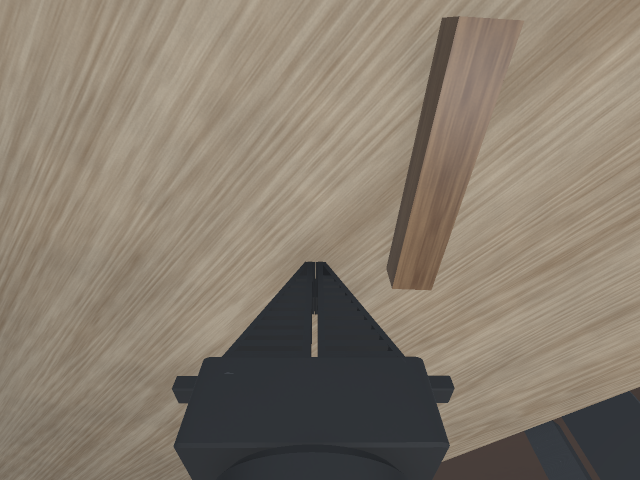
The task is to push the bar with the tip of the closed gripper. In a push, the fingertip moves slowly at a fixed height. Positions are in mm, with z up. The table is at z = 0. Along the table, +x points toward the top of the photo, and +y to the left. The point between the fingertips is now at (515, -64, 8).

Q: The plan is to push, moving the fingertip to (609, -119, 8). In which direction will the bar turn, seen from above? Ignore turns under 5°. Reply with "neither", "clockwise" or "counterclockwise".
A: clockwise
